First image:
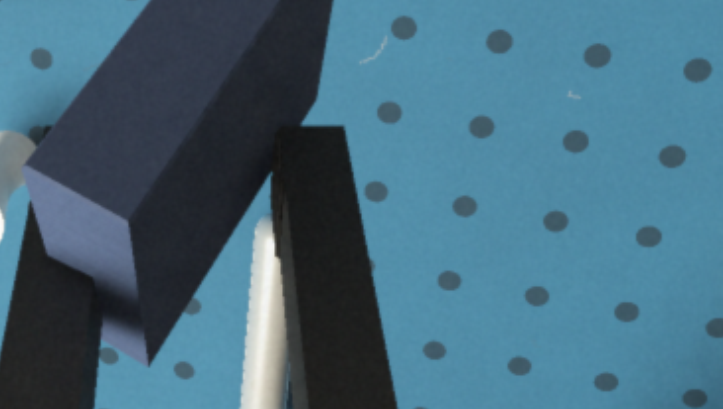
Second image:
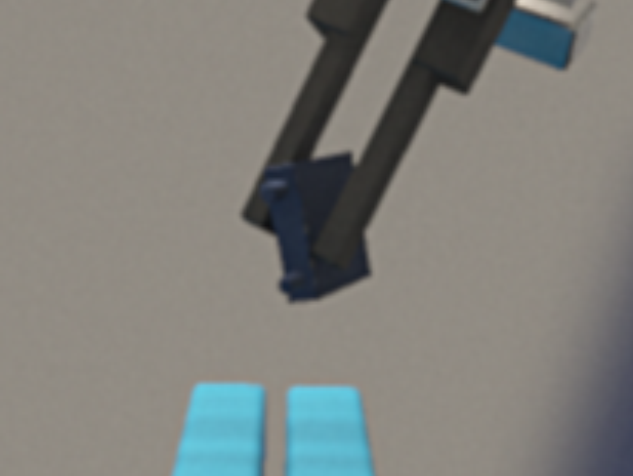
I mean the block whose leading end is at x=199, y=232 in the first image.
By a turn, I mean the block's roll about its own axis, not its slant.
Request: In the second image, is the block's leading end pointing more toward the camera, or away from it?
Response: toward

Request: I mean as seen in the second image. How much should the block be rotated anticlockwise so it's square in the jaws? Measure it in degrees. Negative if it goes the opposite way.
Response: -31

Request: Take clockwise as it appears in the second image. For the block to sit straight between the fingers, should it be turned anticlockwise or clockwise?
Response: clockwise
